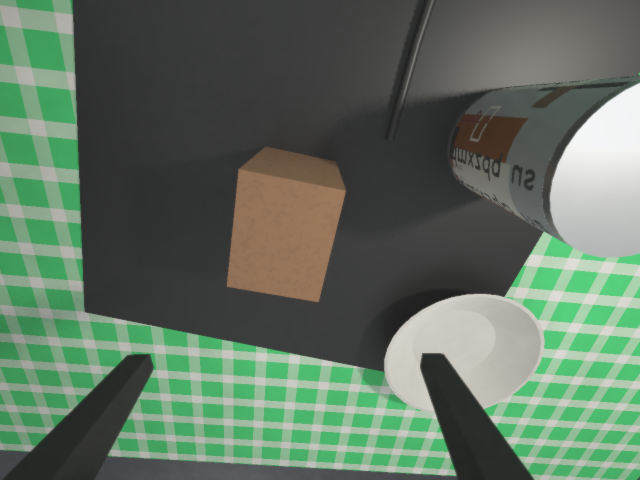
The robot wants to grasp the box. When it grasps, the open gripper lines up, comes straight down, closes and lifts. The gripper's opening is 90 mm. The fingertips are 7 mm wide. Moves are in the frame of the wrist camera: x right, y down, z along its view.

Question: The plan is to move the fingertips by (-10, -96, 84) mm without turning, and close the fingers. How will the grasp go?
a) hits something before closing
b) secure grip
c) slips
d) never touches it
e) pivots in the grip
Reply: c

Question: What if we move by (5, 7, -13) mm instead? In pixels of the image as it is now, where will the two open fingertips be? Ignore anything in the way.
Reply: (145, 400) and (451, 399)

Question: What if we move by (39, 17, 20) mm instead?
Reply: (277, 384) and (502, 383)
